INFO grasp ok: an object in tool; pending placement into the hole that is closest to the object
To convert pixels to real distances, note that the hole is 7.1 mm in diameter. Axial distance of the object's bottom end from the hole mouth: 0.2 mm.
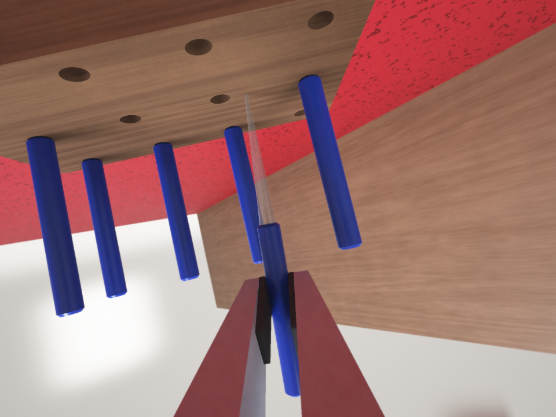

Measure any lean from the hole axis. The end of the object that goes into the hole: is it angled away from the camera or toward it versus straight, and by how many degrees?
Toward the camera, 5°
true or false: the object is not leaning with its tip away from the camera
true
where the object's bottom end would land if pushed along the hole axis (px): (245, 94)
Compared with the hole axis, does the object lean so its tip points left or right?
right
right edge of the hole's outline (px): (229, 97)
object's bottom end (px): (246, 95)
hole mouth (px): (220, 99)
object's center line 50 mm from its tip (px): (269, 231)
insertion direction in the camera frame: [-0.23, -0.97, 0.08]
